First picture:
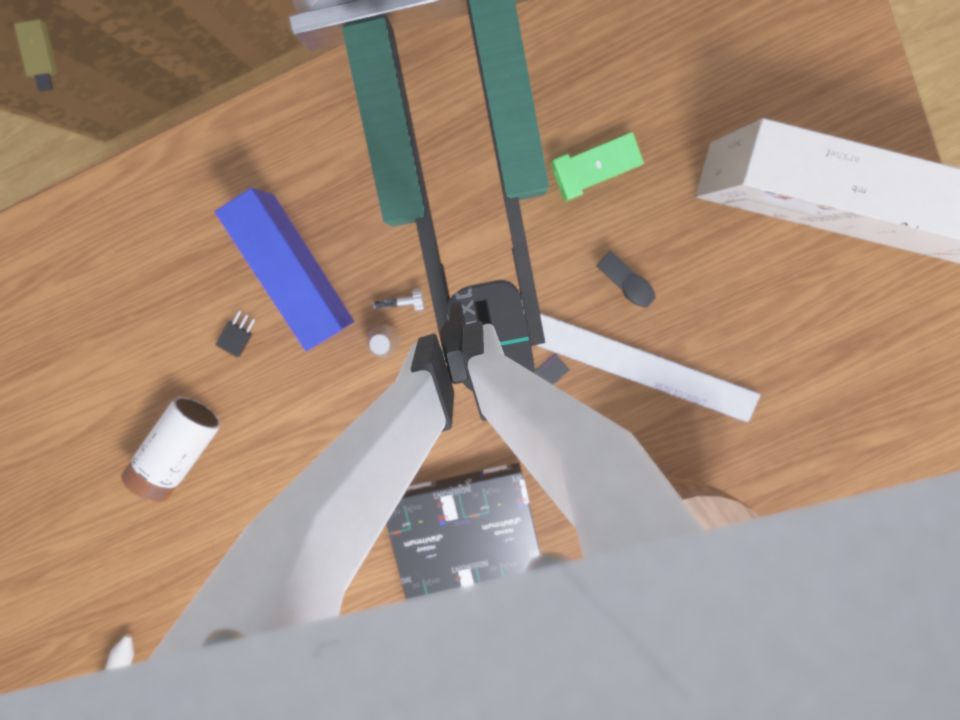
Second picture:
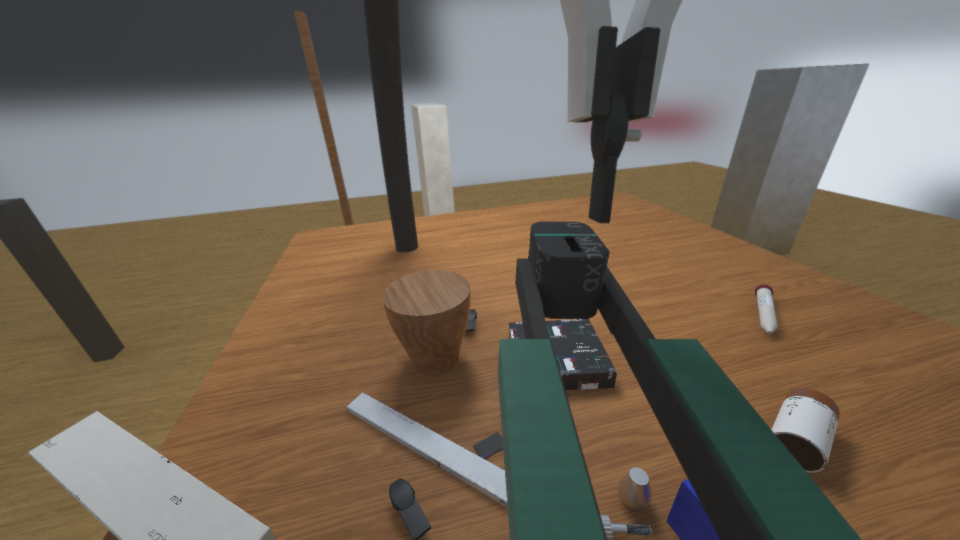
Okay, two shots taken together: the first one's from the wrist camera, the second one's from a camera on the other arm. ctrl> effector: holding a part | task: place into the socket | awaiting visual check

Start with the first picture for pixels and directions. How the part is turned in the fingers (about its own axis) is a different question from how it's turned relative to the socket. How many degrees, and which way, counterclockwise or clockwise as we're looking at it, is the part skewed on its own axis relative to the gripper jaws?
4 degrees clockwise
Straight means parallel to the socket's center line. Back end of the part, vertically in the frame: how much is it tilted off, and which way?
11°, down
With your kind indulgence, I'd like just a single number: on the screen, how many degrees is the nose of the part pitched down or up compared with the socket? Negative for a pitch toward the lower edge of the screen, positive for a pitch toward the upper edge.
+11°
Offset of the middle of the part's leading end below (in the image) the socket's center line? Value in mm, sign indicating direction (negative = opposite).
-1
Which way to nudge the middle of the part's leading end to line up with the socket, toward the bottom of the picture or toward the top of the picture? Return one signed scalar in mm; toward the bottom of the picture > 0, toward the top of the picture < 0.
1
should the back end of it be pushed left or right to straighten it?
left
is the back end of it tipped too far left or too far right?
right
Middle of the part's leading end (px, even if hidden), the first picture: (460, 321)
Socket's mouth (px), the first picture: (484, 320)
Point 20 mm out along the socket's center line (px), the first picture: (482, 326)
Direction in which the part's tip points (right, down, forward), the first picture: [0.00, -0.34, 0.94]
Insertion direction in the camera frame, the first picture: [0.04, -0.16, 0.99]
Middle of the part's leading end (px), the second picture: (598, 220)
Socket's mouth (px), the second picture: (573, 243)
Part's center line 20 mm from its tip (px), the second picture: (604, 163)
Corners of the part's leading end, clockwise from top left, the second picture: (588, 218), (596, 218), (609, 223), (600, 223)
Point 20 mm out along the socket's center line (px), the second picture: (581, 192)
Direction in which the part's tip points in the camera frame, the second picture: [0.00, 0.95, 0.31]
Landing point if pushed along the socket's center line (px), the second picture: (593, 245)
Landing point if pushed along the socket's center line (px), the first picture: (462, 318)
